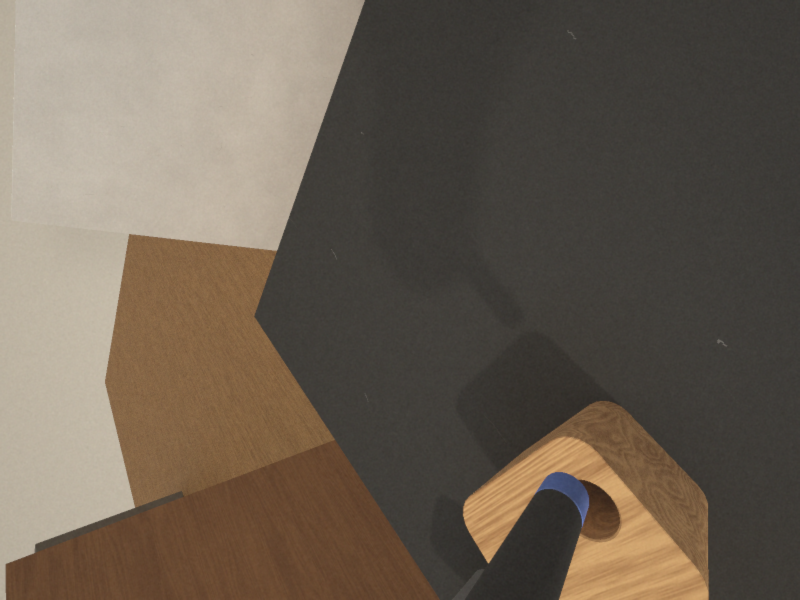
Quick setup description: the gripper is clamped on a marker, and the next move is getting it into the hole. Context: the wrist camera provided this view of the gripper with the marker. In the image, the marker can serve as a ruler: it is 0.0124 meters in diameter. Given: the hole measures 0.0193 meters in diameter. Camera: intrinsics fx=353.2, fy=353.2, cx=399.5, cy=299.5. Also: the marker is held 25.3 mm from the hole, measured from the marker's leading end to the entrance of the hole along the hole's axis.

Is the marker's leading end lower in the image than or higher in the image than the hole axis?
higher
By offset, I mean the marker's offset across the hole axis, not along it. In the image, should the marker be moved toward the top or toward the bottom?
Bottom
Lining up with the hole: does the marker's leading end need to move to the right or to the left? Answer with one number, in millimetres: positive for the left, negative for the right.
+0.2
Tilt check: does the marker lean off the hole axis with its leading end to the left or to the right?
left
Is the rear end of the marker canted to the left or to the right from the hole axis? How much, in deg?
right, 6 degrees
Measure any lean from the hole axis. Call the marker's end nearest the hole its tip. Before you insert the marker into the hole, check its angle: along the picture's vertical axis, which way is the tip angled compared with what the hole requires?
Down
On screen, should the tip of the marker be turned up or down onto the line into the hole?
up
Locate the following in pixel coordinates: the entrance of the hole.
(586, 509)
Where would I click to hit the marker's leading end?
(565, 493)
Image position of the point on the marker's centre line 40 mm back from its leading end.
(527, 572)
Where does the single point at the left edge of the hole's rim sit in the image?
(557, 499)
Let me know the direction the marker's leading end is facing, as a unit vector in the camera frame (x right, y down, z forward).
[0.57, 0.06, 0.82]
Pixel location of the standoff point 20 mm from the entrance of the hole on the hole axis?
(569, 539)
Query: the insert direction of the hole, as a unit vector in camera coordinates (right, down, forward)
[0.66, 0.00, 0.76]
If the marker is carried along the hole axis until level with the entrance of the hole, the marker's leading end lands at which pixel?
(587, 462)
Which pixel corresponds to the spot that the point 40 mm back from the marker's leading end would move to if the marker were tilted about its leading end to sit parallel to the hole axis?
(505, 575)
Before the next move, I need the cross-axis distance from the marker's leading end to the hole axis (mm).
16.1 mm
